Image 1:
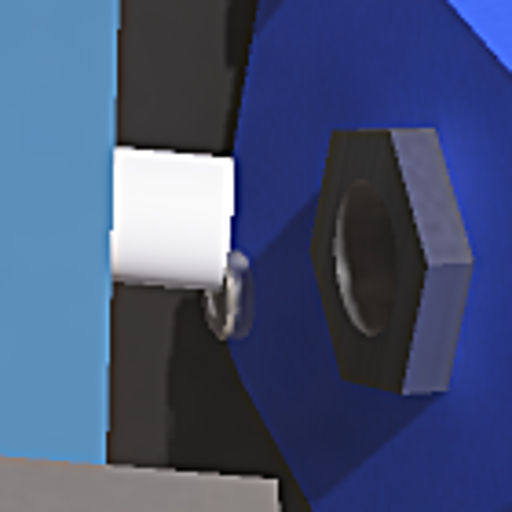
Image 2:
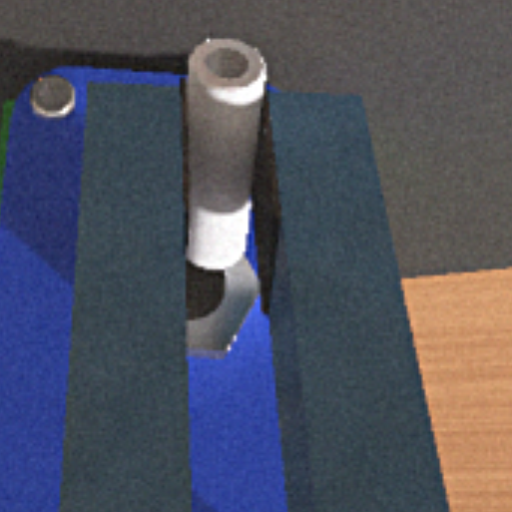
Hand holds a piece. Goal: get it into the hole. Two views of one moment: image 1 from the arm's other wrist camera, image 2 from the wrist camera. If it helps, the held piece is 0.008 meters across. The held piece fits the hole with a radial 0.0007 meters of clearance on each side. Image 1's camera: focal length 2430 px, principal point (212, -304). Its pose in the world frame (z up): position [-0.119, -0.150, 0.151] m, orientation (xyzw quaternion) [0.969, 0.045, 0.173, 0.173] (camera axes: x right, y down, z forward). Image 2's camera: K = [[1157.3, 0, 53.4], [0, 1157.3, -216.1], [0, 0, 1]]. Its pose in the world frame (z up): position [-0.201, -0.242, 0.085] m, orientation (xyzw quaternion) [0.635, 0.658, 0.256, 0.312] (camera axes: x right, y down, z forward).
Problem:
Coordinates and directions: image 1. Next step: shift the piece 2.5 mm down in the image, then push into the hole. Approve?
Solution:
No. Tilt the piece's tail end 8° down in the image and 16° towards the camera, pivoting on its tip. Then make that move, and slide it straight in.
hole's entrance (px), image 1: (365, 257)
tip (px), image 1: (224, 224)
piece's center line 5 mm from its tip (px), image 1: (144, 216)
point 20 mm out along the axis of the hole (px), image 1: (59, 275)
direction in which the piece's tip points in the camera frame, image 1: [0.99, 0.10, 0.06]
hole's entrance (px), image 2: (187, 279)
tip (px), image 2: (210, 239)
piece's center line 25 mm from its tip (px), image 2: (225, 82)
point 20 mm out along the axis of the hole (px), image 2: (202, 214)
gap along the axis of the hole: 9.2 mm
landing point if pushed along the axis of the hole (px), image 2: (203, 267)
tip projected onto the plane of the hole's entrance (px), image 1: (360, 217)

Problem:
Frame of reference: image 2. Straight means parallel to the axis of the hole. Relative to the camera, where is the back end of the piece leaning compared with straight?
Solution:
Away from the camera

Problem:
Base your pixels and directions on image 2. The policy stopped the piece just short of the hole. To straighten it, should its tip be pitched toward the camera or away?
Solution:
Its tip should be pitched away from the camera.

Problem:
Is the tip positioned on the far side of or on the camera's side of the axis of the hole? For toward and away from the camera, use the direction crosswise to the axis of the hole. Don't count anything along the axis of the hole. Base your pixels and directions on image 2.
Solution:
far side

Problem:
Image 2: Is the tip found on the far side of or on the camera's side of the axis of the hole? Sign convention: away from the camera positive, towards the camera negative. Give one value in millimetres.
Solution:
+2.0
